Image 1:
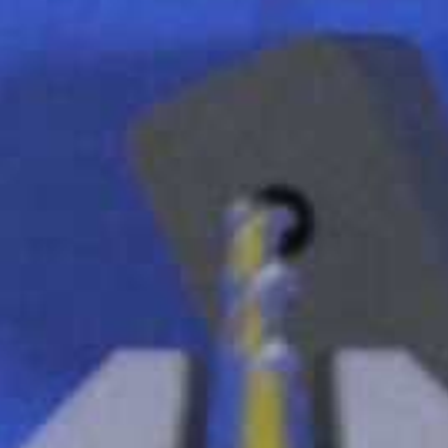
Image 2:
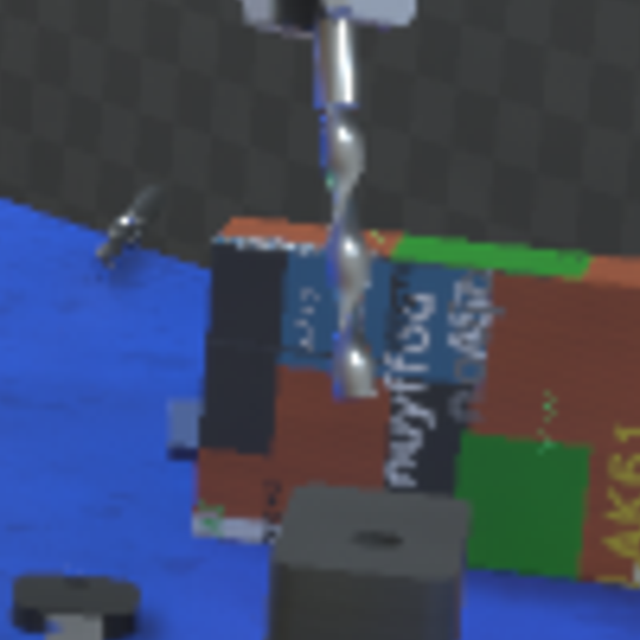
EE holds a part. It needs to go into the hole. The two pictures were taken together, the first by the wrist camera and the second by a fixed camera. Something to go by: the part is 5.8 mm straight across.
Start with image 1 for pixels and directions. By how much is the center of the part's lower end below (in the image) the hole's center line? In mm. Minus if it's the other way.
-1.1

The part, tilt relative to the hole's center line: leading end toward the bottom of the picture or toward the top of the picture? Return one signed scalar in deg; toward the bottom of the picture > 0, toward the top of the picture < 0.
-18

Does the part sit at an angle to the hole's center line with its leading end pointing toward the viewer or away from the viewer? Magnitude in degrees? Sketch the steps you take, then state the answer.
Leading end at (260, 215)
30 mm back along its center line: (260, 361)
If it were straight, that would be at (135, 264)
The difference has a component of 70.7 px toward the viewer
At about 14.15 px/mm, that's 70.7 / 14.15 = 5.0 mm
Its rear end leans asin(5.0 / 30) = 10° that way, so its leading end points away from the viewer
So: away, 10°

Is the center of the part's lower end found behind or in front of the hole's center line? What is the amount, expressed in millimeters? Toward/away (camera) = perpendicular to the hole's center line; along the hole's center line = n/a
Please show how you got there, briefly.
Image 1: leading end at (260, 215), hole at (279, 221)
Image 2: leading end at (354, 398), hole at (377, 540)
Let g be the gap along the axis, d the offset away from image 1's camera, and s the offset downward in image 1
s ≈ -1.1 mm
In image 1 it looks 1.2 mm out along the axis: 0.29 g + 0.96 d + 0.01 s = 1.2
In image 2 it looks 18.0 mm out along the axis: 0.96 g - 0.03 d + 0.28 s = 18.0
Solving: g = 18.9 mm, d = -4.5 mm
So: in front, 4.5 mm

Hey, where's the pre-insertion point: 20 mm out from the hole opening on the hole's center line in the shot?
(215, 248)

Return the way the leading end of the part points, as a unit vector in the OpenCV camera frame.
[0.00, -0.46, 0.89]

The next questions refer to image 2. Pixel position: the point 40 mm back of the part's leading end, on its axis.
(338, 89)

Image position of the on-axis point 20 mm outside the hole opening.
(389, 391)

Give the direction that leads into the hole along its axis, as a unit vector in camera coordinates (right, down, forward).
[-0.07, 0.96, 0.29]

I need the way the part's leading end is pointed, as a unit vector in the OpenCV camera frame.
[0.05, 1.00, -0.04]

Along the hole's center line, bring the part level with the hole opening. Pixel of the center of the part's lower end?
(342, 538)

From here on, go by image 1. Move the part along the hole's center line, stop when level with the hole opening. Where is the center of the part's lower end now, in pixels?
(316, 194)
